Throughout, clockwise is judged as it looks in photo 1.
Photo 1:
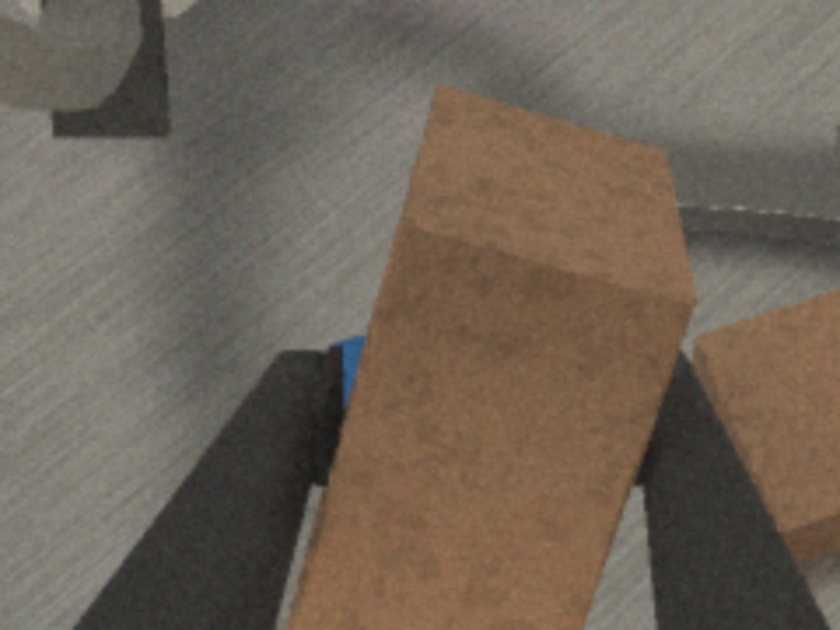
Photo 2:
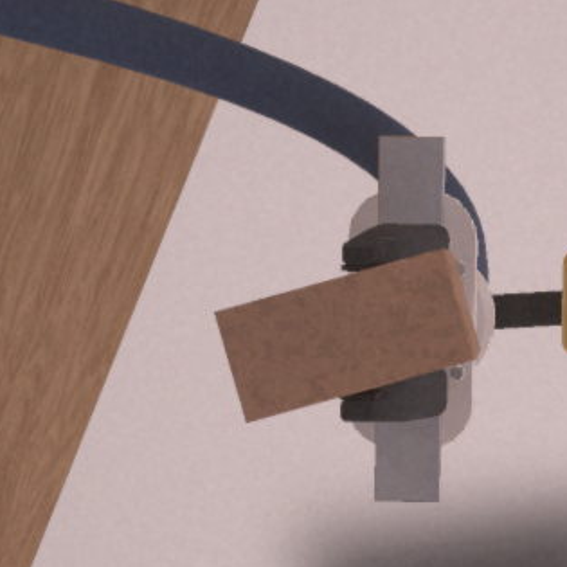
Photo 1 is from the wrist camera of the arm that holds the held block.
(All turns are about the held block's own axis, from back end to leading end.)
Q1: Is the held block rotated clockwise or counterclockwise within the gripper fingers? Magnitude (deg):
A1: 17° clockwise
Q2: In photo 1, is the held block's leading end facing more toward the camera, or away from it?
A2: Away
